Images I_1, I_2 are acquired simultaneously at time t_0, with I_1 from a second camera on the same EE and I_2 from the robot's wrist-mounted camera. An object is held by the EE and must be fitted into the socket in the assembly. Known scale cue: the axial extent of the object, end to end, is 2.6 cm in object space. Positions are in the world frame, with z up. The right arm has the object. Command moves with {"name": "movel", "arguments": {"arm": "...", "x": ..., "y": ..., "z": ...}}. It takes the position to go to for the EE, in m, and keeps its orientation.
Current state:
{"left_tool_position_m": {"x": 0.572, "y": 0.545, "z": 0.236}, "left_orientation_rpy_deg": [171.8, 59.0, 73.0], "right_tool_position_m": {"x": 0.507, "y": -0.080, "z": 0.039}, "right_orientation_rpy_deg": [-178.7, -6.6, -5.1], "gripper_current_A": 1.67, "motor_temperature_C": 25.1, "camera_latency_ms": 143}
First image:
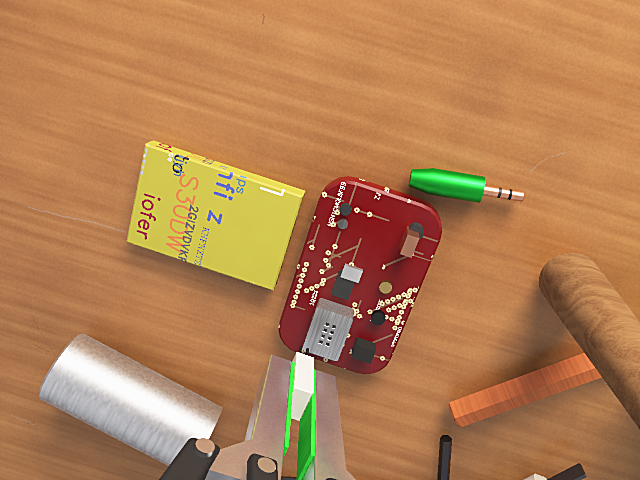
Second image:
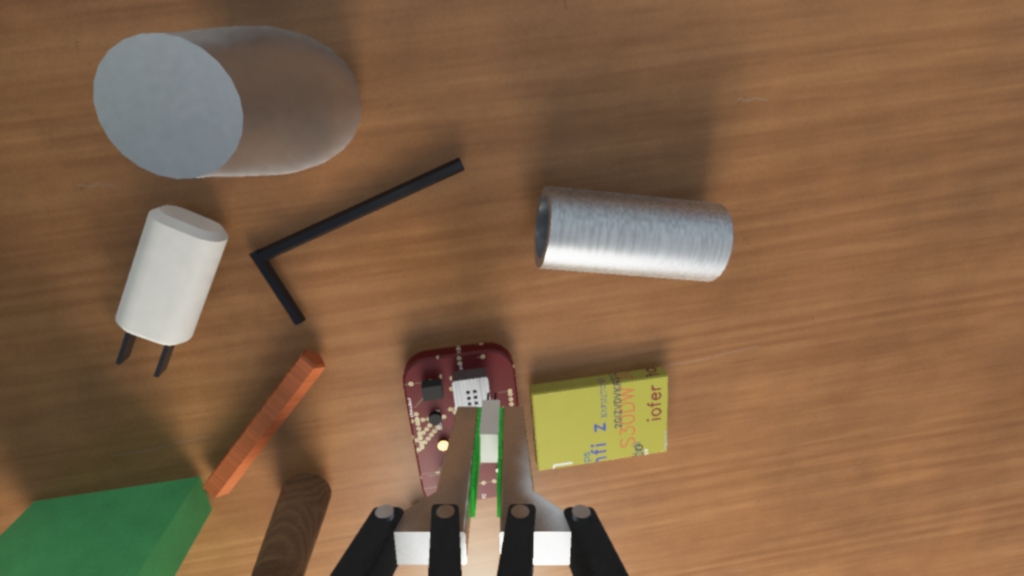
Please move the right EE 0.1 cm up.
{"name": "movel", "arguments": {"arm": "right", "x": 0.507, "y": -0.080, "z": 0.040}}

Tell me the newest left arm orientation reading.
[171.8, 59.0, 73.0]
